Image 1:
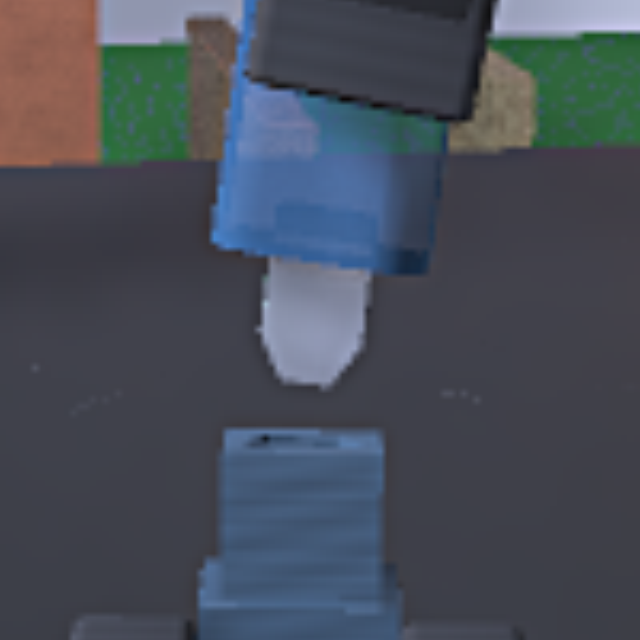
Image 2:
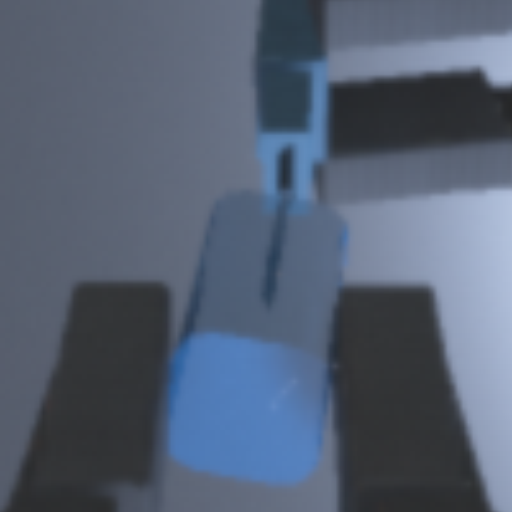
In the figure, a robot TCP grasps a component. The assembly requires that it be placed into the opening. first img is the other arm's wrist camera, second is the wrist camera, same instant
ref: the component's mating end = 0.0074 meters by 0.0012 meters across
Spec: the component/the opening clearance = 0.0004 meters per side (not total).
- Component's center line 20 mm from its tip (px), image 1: (343, 107)
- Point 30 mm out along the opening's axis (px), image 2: (271, 399)
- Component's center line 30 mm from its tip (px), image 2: (246, 409)
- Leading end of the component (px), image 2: (284, 201)

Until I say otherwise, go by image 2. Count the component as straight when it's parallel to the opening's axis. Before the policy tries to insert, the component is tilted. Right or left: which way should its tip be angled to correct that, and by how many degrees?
Left, 4 degrees

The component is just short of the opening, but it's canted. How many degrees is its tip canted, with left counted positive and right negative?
-4°
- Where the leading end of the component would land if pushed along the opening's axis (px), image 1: (303, 441)
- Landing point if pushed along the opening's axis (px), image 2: (286, 173)
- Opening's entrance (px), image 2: (286, 173)
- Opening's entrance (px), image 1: (303, 441)

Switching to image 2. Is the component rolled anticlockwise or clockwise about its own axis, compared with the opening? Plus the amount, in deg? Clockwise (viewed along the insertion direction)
Clockwise, 7 degrees
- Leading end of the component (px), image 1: (305, 382)

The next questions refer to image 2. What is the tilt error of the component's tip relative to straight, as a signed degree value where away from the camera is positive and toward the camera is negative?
+6°

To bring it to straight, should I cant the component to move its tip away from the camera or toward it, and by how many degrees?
Tip toward the camera, 6°
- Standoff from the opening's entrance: 0.44 cm
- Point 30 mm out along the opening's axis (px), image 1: (312, 27)
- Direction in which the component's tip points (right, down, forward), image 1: [-0.14, 0.99, 0.05]

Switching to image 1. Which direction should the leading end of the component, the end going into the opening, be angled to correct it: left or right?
right
